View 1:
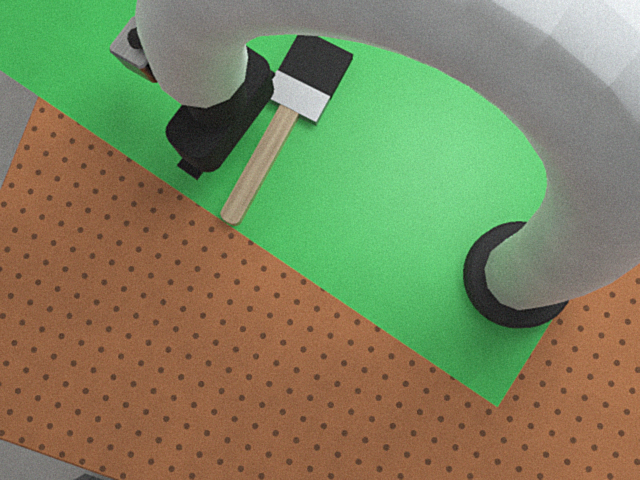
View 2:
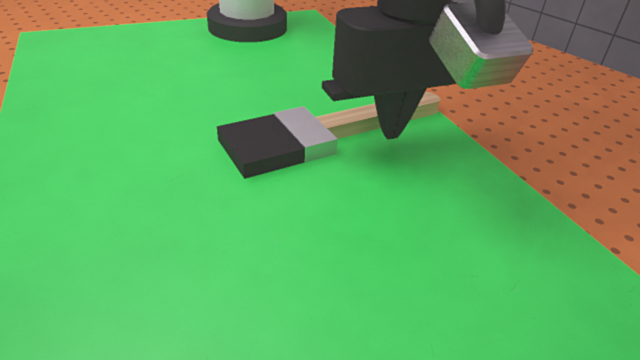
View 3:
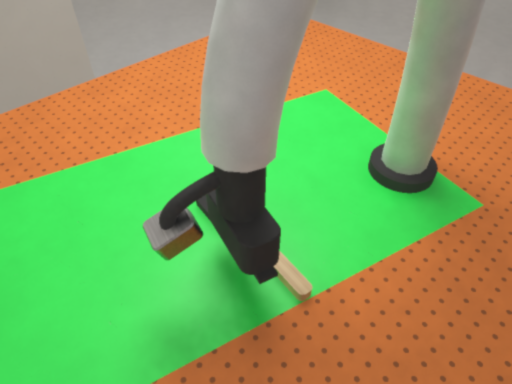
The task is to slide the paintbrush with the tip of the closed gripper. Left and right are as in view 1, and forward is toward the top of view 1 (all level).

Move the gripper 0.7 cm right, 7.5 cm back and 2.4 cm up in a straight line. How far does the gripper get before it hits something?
All the way
